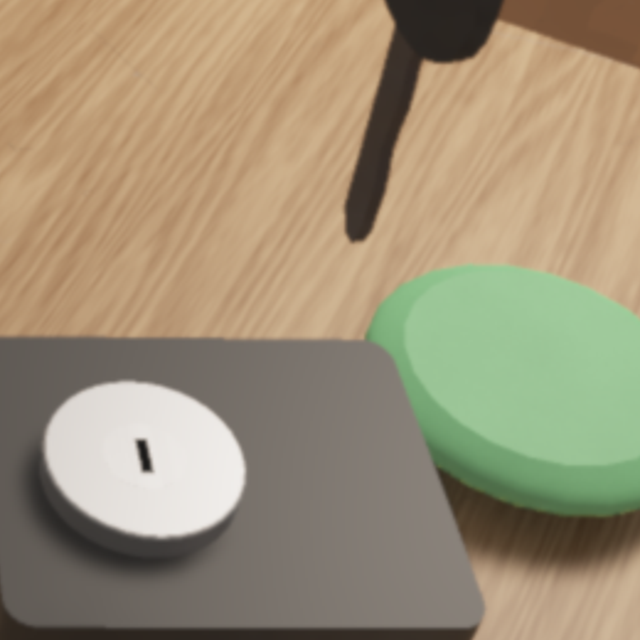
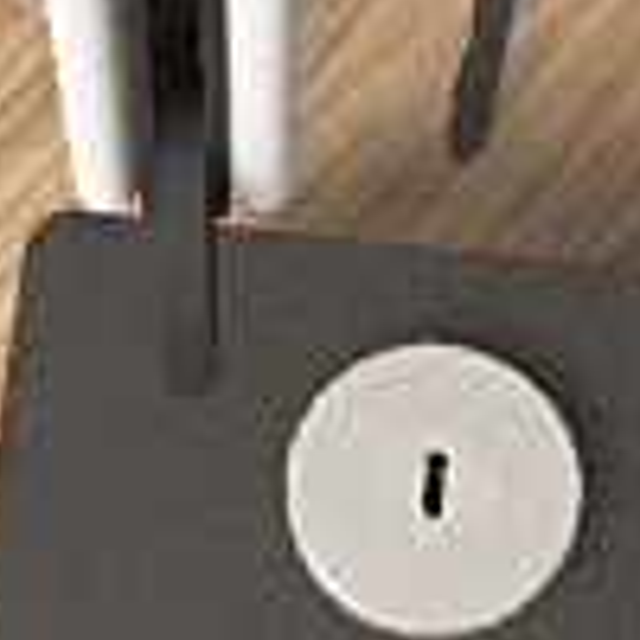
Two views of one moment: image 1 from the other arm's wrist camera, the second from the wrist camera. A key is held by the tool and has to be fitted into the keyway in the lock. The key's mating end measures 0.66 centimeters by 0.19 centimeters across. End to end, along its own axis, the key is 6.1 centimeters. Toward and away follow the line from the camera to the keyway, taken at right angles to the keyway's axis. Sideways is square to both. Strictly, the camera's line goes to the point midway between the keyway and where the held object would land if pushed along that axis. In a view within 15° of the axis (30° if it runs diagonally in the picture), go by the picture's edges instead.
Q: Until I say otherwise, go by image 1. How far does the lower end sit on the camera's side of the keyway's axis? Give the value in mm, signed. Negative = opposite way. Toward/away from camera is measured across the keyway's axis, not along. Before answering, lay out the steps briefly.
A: Image 1: lower end at x=354, y=238, keyway at x=144, y=455
Image 2: lower end at x=209, y=352, keyway at x=434, y=484
Let g be the gap along the axis, d the offset away from image 1's camera, and s the offset to the right in image 1
s ≈ 19.9 mm
In image 1 it looks 35.6 mm out along the axis: 0.67 g + 0.74 d - 0.04 s = 35.6
In image 2 it looks 5.6 mm out along the axis: 0.22 g - 0.95 d + 0.22 s = 5.6
Solving: g = 44.4 mm, d = 9.0 mm
Final answer: -9.0
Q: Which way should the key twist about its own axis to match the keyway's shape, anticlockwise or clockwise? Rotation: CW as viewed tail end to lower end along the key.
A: clockwise
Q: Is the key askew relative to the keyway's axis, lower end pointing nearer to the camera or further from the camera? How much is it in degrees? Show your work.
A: If it were straight, the key would be seen about 50° from end-on
It's seen about 51° from end-on
Its tail end leans 51 - 50 = 1° further from the camera, so its lower end points nearer to the camera
Final answer: nearer, 1°
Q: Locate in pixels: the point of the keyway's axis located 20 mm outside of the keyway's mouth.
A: x=166, y=363
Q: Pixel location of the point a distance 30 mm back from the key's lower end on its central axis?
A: x=406, y=59
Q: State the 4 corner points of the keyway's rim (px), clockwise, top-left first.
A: x=133, y=438, x=147, y=438, x=155, y=473, x=141, y=473
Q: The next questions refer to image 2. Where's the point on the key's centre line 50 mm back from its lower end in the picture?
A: x=188, y=165
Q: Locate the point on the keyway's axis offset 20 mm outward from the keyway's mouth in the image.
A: x=446, y=440
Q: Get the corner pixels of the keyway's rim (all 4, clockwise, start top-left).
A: x=427, y=451, x=447, y=453, x=441, y=518, x=420, y=515
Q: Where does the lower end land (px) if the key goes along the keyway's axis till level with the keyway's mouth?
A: x=223, y=466
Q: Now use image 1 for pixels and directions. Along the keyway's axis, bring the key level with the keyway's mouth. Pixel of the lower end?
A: x=286, y=454
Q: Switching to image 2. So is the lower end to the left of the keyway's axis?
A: yes
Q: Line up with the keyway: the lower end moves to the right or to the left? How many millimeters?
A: right, 21.7 mm
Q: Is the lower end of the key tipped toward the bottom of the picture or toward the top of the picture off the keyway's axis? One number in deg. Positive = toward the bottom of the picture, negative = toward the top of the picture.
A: -1
